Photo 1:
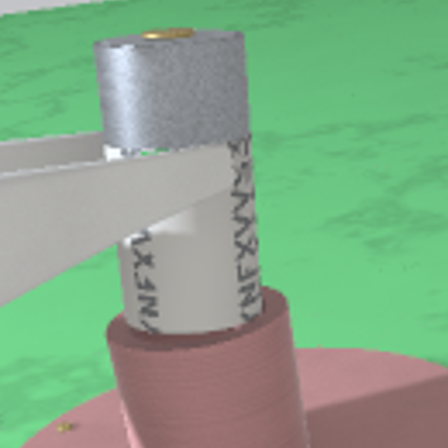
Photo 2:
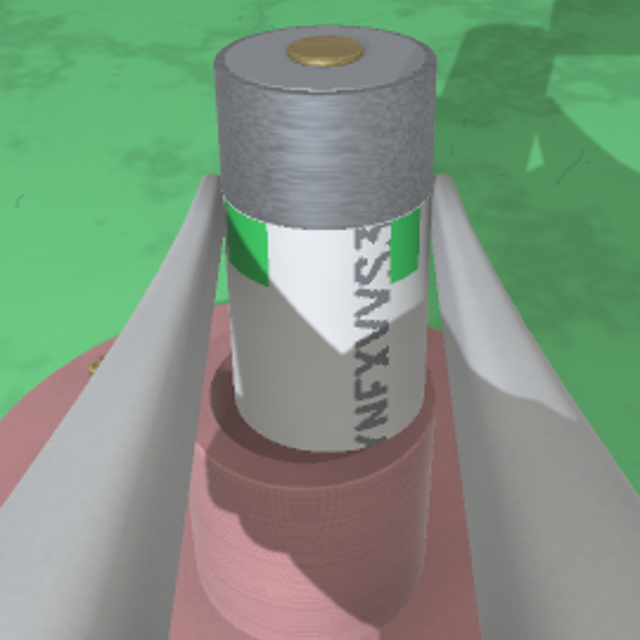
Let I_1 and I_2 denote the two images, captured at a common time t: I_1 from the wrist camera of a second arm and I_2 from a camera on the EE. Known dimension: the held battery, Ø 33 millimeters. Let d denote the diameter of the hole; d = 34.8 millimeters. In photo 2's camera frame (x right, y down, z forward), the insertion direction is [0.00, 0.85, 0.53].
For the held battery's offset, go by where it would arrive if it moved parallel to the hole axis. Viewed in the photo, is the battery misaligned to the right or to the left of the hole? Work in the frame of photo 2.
Right
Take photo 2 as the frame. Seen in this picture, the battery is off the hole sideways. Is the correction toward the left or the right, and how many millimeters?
Toward the left, 4 mm
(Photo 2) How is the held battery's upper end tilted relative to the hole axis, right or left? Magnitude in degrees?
0°
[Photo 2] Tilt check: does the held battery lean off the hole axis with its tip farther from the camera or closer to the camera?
Closer
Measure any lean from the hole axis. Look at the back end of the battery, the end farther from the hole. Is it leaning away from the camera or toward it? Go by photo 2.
Away
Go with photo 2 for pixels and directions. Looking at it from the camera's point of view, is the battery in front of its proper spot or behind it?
front
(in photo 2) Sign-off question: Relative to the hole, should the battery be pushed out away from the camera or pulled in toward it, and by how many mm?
Out away from the camera, 2 mm
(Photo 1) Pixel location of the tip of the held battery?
(193, 314)
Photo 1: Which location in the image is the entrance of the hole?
(196, 315)
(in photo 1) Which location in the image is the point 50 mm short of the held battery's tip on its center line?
(173, 91)
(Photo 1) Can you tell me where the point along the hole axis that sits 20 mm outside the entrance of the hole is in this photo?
(180, 233)
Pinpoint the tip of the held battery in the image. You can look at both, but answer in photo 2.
(329, 390)
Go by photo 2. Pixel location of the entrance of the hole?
(307, 388)
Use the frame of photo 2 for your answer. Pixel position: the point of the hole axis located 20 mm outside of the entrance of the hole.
(306, 299)
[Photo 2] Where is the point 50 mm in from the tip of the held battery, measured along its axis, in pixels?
(326, 124)
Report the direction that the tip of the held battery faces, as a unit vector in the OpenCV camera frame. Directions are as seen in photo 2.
[0.01, 0.90, 0.43]
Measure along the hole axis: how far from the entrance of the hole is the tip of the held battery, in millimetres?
2 mm
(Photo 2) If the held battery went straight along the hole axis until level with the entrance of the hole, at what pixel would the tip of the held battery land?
(329, 398)
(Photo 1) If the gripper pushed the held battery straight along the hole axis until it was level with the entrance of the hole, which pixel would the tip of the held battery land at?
(195, 321)
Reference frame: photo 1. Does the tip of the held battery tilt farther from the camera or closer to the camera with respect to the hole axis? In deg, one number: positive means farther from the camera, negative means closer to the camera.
-3
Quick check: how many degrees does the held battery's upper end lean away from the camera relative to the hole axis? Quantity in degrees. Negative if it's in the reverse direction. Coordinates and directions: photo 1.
3
